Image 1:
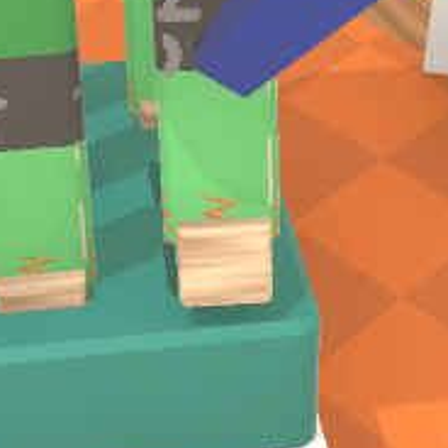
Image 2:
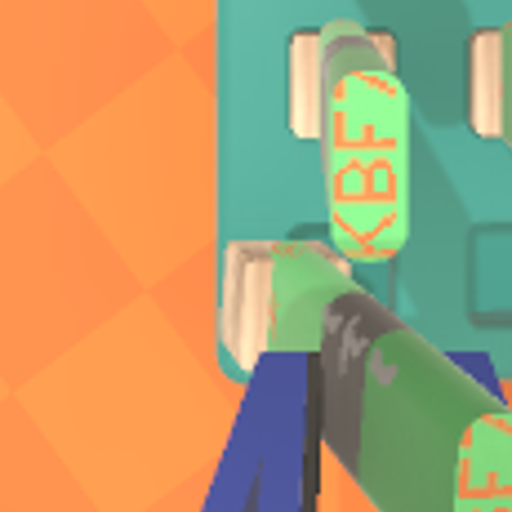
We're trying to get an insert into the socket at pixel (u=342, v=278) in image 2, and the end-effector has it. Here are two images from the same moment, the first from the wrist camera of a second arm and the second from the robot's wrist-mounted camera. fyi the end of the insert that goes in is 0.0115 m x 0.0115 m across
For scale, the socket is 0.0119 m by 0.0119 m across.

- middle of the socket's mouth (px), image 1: (211, 263)
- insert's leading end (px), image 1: (224, 287)
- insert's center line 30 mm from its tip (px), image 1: (215, 53)
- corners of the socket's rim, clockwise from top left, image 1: (161, 241), (248, 233), (263, 286), (171, 295)
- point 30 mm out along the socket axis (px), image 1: (207, 61)
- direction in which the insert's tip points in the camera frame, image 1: [0.04, 0.94, 0.34]
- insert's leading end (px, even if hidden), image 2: (271, 289)
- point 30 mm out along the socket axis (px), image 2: (354, 360)
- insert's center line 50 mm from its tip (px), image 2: (431, 454)
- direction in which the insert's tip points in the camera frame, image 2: [-0.32, 0.00, 0.95]
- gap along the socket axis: 0.002 m
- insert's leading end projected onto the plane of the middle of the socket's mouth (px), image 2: (271, 284)
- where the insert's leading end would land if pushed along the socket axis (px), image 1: (224, 301)

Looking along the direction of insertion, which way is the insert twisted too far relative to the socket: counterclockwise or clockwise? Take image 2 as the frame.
clockwise

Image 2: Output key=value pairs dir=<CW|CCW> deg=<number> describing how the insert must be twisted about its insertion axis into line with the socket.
dir=CCW deg=4

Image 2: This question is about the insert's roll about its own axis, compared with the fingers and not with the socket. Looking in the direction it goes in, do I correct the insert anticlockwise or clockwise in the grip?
anticlockwise

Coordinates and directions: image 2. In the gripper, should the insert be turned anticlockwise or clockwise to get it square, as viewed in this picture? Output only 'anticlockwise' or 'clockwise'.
anticlockwise

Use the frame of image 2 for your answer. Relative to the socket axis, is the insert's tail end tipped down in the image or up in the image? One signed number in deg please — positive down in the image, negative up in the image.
1

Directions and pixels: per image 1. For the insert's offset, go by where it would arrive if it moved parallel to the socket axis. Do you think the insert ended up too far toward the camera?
Yes

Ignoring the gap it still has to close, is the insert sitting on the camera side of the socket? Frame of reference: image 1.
Yes
